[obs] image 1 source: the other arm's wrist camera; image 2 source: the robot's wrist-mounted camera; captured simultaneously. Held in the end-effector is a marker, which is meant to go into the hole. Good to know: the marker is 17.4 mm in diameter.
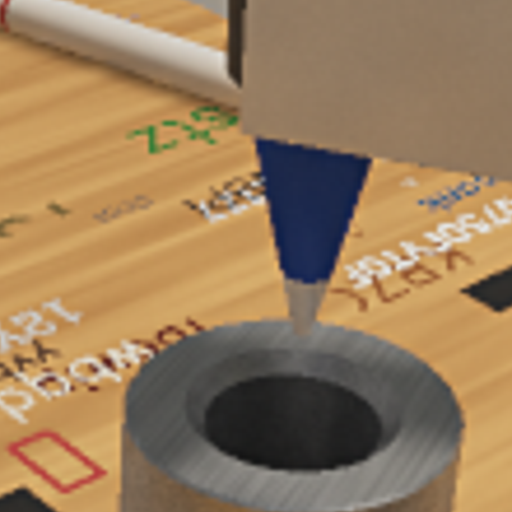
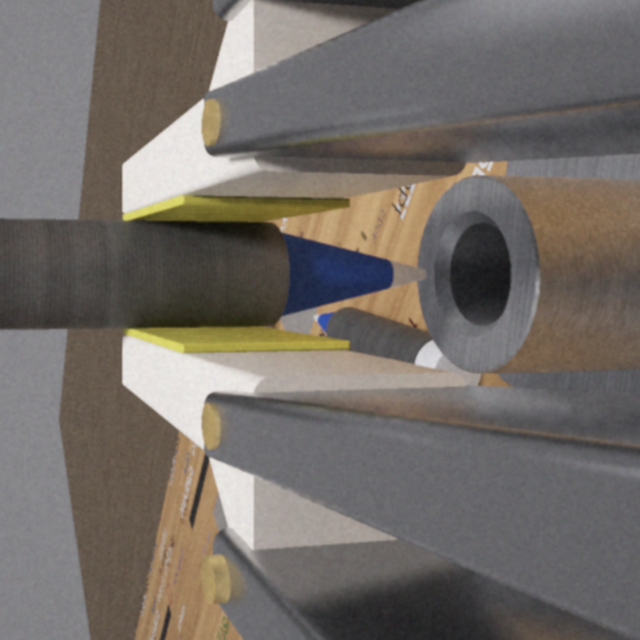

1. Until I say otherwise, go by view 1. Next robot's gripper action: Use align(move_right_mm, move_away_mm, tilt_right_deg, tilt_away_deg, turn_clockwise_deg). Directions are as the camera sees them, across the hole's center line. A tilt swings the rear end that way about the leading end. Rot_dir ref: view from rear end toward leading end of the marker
align(-0.1, 0.0, 0, 0, 0)
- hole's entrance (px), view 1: (294,407)
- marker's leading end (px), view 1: (301,331)
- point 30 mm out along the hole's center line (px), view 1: (314,139)
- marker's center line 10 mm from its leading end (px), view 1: (308,242)
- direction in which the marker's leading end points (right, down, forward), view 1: [0.03, 0.88, 0.47]
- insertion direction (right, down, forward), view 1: [0.03, 0.88, 0.47]
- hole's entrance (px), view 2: (469,274)
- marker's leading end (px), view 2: (423,274)
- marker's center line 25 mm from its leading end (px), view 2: (286,274)
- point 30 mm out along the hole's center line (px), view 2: (308,274)
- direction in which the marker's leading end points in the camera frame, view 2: [0.98, 0.00, 0.19]
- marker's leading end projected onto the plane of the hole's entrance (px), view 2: (470,274)
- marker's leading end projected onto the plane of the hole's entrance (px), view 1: (295,407)
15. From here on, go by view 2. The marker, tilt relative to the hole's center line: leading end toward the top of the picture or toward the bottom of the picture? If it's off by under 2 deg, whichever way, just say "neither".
neither
